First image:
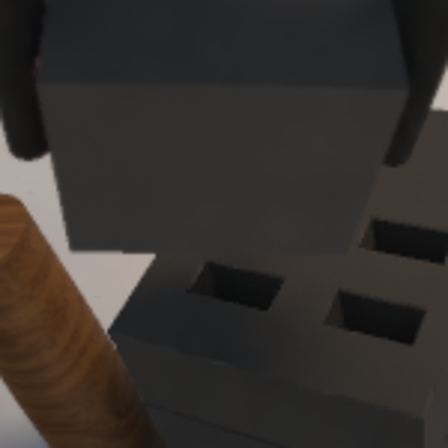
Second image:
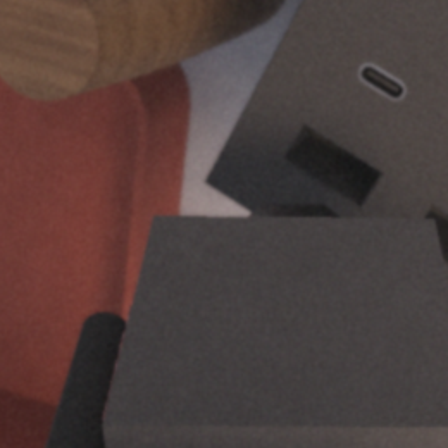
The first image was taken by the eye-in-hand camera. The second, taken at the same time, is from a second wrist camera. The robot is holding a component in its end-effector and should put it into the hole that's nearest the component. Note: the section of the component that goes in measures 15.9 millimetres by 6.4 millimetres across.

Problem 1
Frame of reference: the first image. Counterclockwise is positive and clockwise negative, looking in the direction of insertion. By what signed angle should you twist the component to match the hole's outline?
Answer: -26°
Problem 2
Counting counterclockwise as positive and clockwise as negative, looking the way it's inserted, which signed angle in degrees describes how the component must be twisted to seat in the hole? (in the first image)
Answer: -26°
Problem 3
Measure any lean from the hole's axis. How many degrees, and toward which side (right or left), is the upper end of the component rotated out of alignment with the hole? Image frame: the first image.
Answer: 12° to the right
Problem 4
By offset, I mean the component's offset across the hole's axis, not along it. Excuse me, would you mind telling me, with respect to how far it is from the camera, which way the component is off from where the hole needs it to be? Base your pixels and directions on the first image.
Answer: Too near the camera
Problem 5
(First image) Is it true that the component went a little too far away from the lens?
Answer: No
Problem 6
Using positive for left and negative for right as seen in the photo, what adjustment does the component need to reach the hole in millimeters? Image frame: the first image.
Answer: -3.0 mm
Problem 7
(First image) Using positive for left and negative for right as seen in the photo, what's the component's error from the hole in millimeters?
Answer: +3.0 mm
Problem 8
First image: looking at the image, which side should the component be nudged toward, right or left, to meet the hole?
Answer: right
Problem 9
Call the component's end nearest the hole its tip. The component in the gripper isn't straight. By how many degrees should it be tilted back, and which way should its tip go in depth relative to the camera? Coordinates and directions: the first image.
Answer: 18°, tip toward the camera
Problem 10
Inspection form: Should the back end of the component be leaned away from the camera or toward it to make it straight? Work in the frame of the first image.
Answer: The back end should be leaned 18° away from the camera.
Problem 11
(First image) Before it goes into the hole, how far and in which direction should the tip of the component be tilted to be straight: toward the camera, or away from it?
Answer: 18° toward the camera
